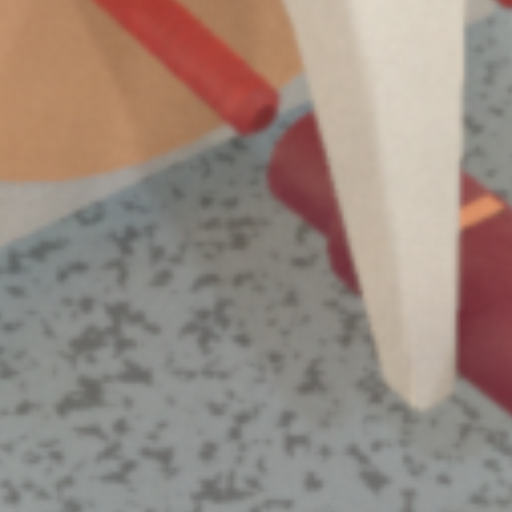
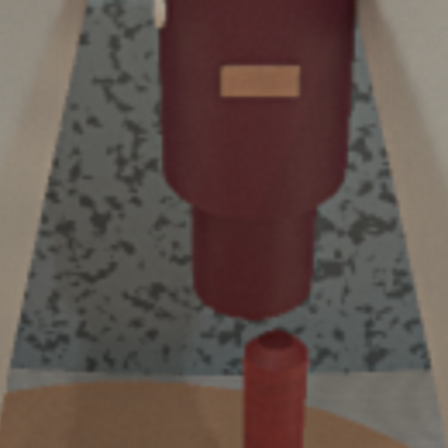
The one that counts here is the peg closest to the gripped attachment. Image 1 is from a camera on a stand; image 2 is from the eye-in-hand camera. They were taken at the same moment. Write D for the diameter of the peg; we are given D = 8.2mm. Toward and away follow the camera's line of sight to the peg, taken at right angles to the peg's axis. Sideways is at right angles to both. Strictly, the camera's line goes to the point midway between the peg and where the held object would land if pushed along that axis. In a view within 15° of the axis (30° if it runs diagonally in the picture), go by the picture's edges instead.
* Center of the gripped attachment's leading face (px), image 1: (309, 156)
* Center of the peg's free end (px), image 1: (264, 118)
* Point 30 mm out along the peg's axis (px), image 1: (398, 240)
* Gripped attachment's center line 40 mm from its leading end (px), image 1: (494, 296)
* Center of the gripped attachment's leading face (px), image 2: (252, 282)
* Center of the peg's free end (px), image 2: (276, 339)
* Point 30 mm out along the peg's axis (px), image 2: (283, 131)
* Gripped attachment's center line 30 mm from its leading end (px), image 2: (256, 79)
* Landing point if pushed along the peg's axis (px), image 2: (251, 323)
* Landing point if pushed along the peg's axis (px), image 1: (281, 130)
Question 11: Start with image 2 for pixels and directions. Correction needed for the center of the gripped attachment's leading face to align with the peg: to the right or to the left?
Right
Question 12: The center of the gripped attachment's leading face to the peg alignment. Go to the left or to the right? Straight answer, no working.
Right
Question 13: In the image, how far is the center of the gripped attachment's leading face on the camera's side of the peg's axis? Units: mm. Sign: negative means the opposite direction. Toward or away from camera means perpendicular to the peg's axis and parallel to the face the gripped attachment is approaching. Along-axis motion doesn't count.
-3.6
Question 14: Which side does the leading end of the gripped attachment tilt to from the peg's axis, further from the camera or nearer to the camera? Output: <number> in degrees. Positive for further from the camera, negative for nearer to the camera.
6.2
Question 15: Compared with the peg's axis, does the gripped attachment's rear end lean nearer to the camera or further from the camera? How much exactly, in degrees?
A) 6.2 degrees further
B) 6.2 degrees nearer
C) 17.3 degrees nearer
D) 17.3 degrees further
B
